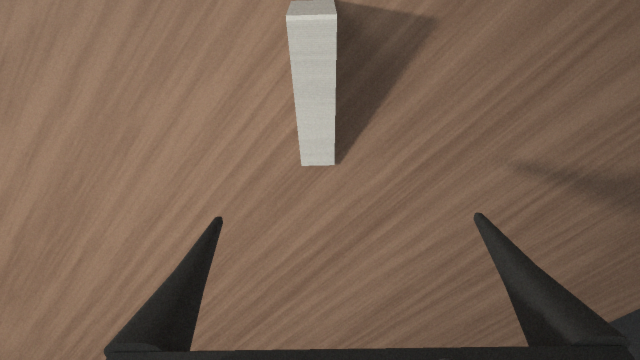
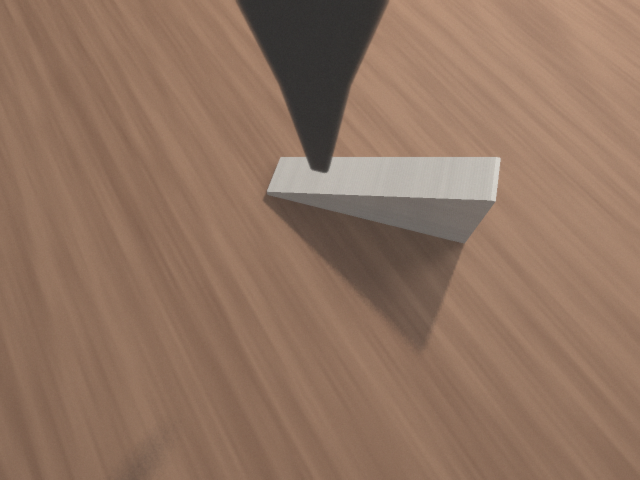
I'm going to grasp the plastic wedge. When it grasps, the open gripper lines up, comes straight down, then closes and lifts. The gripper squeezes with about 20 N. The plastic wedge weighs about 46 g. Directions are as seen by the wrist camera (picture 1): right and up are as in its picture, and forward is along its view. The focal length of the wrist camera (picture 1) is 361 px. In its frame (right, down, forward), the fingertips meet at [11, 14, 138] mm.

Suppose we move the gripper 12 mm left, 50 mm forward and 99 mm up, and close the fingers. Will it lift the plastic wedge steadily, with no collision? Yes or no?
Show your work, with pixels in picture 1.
Open fingertips: [225, 19] and [409, 16]
Their height above the table: 10 mm
Way in: clear.
The fingers overlap it by 29 mm from their tips.
Width at the pads: 22 mm
Once gripped, the pads press on it head-on.
Weight: about 46 g
Center of mass: [314, 76], 29 mm horizontally from the middle of where it's gripped
The pads can hold that.
Answer: Yes

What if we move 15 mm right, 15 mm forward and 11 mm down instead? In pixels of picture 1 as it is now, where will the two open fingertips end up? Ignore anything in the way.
[267, 241] and [494, 238]

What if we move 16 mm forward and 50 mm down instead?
[232, 333] and [458, 330]

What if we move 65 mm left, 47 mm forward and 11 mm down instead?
[121, 230] and [308, 227]

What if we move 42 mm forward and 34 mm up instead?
[245, 142] and [437, 139]
